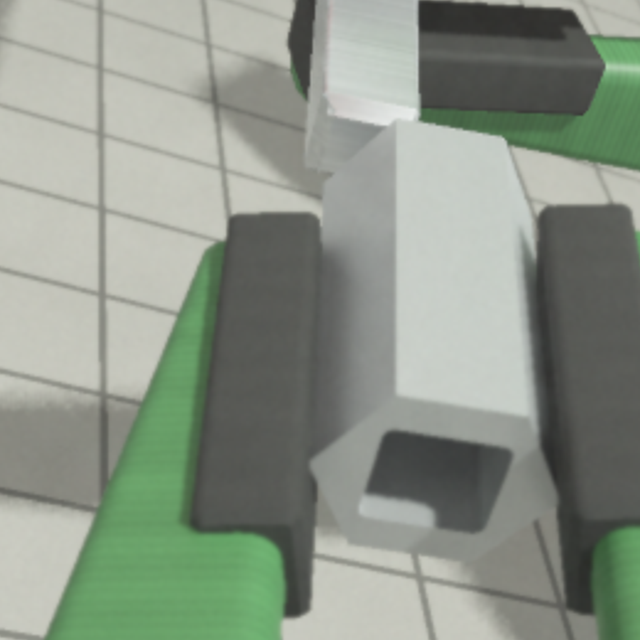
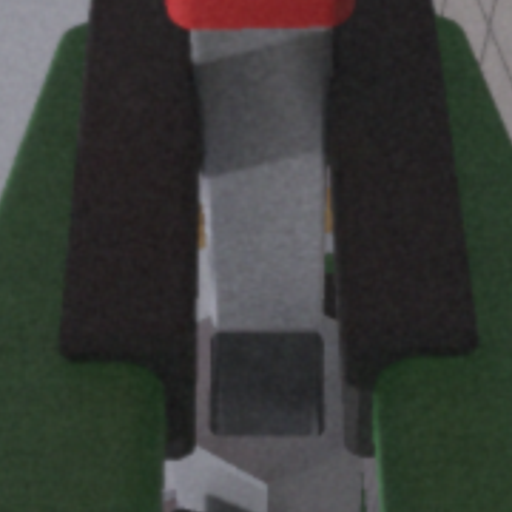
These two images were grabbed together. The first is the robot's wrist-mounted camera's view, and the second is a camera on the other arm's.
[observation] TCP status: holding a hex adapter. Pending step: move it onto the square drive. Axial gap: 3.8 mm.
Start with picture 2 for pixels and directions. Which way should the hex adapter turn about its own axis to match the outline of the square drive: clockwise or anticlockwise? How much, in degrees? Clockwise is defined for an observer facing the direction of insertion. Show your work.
Across its leading end, its midline runs from (170, 383) to (364, 383)
Matched to the square drive, that would run from (170, 384) to (364, 381)
So it's rolled about 1° anticlockwise
Final answer: clockwise, 1°
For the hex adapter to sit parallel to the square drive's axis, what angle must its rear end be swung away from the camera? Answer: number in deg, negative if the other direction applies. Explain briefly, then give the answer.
Leading end at (267, 383)
20 mm back along its center line: (270, 509)
If it were straight, that would be at (270, 509)
The difference has a component of 0.0 px further from the camera
At about 14.24 px/mm, that's 0.0 / 14.24 = 0.0 mm
Its rear end leans asin(0.0 / 20) = 0° that way
Final answer: 0
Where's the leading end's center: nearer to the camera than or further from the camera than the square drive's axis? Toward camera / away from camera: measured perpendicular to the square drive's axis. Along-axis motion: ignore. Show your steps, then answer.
Picture 2: leading end at (267, 383), square drive at (266, 286)
Picture 1: leading end at (428, 198), square drive at (360, 149)
Let g be the gap along the axis, d the offset away from picture 2's camera, and s the offset to the right in picture 2
s ≈ -0.1 mm
In picture 2 it looks 5.7 mm out along the axis: 0.46 g - 0.89 d = 5.7
In picture 1 it looks 4.3 mm across the axis (right is positive): -0.98 d - 0.2 s = 4.3
Solving: g = 3.9 mm, d = -4.4 mm
Final answer: nearer
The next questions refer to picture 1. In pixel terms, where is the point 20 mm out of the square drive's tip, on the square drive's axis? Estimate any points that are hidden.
(353, 368)
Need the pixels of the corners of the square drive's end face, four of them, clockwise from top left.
(328, 108), (410, 124), (390, 189), (311, 173)
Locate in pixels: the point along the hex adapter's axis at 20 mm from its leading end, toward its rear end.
(433, 433)
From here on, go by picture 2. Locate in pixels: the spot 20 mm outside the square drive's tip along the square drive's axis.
(269, 425)
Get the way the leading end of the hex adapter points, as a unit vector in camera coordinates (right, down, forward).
[-0.04, -0.58, -0.81]
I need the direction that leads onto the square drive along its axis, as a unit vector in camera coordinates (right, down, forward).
[-0.04, -0.58, -0.81]
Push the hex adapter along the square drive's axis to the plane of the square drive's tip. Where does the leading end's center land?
(266, 354)
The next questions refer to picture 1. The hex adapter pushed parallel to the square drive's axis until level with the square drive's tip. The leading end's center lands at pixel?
(427, 161)
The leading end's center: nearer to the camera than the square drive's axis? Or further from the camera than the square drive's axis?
further
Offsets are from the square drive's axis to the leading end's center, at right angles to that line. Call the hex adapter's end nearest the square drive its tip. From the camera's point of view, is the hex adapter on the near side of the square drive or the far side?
The far side.
